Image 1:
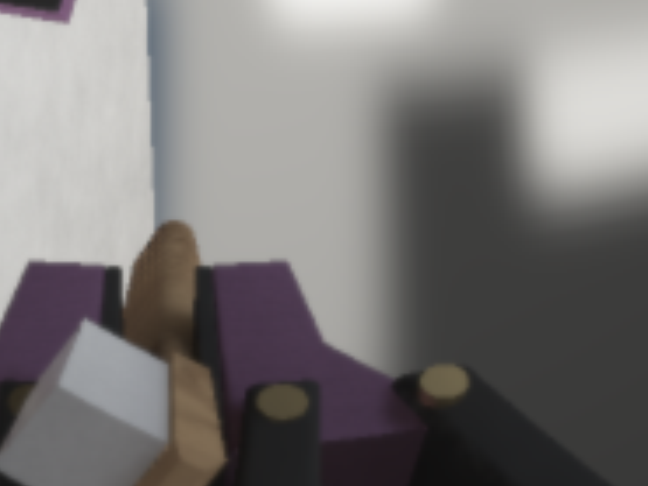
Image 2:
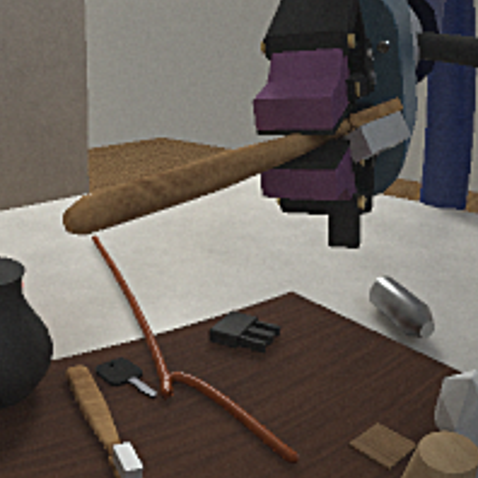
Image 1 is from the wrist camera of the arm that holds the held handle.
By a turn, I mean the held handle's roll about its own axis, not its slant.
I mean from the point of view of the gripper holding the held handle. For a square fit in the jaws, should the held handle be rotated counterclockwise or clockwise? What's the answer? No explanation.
Counterclockwise
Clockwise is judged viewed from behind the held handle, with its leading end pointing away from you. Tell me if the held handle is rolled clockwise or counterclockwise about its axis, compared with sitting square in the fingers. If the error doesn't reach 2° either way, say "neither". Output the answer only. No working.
Clockwise
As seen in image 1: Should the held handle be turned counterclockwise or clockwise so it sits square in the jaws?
Counterclockwise
